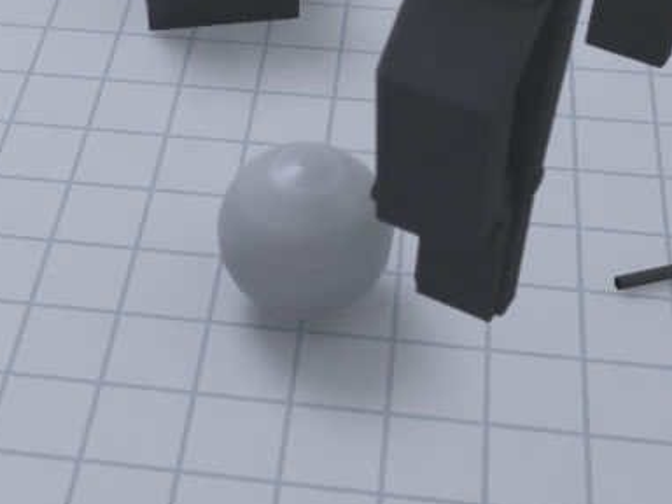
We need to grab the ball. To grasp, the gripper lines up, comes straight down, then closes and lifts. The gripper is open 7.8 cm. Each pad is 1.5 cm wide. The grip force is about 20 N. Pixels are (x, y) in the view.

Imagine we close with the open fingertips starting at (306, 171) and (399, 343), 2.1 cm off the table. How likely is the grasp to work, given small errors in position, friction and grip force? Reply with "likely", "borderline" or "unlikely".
likely
